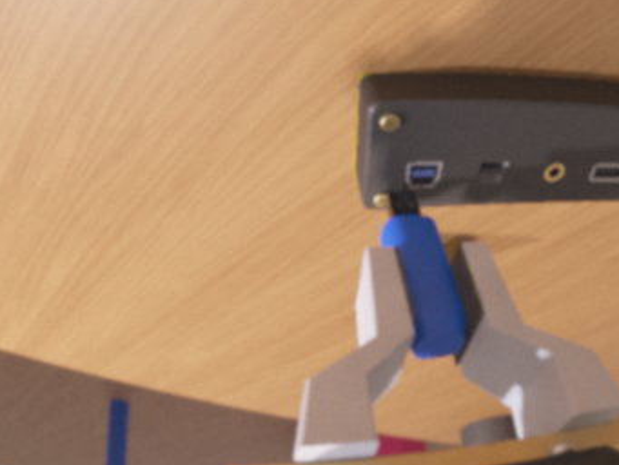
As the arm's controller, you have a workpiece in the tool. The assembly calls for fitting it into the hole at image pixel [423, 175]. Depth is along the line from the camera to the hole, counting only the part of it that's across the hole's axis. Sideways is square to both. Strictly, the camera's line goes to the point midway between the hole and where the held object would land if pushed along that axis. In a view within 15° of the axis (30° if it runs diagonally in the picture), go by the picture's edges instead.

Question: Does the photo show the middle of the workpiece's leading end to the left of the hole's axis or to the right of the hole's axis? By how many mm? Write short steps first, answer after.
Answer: Leading end at (398, 200), hole at (423, 175)
Gap along the axis ≈ 2.7 mm
Pushed straight in, it lands at (396, 193)
Its miss has a component of 31.3 px to the left
Scale that way ≈ 3.52 px/mm
Offset = 31.3 / 3.52 = 8.9 mm
=> 8.9 mm left

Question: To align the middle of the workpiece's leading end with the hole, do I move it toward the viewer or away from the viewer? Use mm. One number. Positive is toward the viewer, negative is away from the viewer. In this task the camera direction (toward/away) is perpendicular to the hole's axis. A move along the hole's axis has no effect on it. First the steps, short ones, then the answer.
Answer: Leading end at (398, 200), hole at (423, 175)
Gap along the axis ≈ 2.7 mm
Pushed straight in, it lands at (396, 193)
Its miss has a component of 9.7 px away from the viewer
Scale that way ≈ 2.59 px/mm
Offset = 9.7 / 2.59 = 3.7 mm
=> 3.7

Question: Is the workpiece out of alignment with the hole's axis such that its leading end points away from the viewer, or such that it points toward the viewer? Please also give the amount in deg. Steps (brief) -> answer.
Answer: Leading end at (398, 200)
30 mm back along its center line: (422, 284)
If it were straight, that would be at (421, 284)
The difference has a component of 1.0 px away from the viewer
At about 2.41 px/mm, that's 1.0 / 2.41 = 0.4 mm
Its back end leans asin(0.4 / 30) = 1° that way, so its leading end points toward the viewer
=> 1 degree toward

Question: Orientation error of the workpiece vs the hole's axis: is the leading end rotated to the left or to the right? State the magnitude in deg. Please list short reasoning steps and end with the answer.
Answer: Leading end at (398, 200)
30 mm back along its center line: (422, 284)
If it were straight, that would be at (421, 284)
The difference has a component of 1.2 px to the right
At about 4.05 px/mm, that's 1.2 / 4.05 = 0.3 mm
Its back end leans asin(0.3 / 30) = 1° that way, so its leading end points to the left
=> 1 degree left

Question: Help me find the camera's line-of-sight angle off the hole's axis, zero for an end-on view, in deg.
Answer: 43

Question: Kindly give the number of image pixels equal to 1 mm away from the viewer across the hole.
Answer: 2.6
